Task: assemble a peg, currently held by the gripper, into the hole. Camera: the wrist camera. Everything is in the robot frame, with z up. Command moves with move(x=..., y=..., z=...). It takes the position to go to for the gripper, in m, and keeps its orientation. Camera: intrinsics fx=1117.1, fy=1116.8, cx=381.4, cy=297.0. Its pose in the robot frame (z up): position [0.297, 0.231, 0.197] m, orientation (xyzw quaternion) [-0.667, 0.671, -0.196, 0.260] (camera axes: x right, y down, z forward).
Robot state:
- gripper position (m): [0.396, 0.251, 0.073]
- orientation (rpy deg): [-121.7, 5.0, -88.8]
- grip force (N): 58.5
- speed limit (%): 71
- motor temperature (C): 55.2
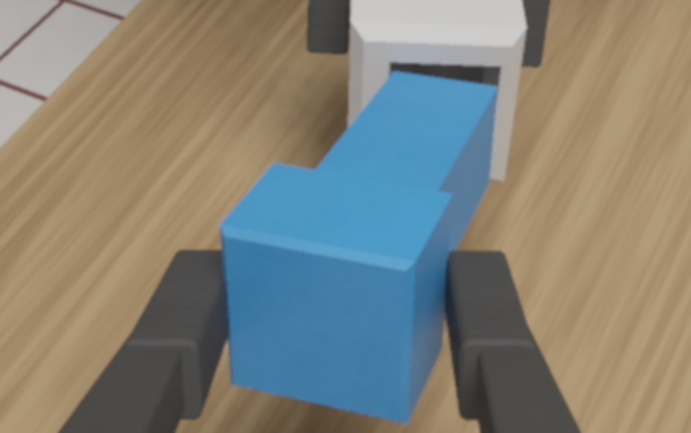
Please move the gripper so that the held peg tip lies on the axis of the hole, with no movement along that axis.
move(x=0.396, y=0.251, z=0.073)
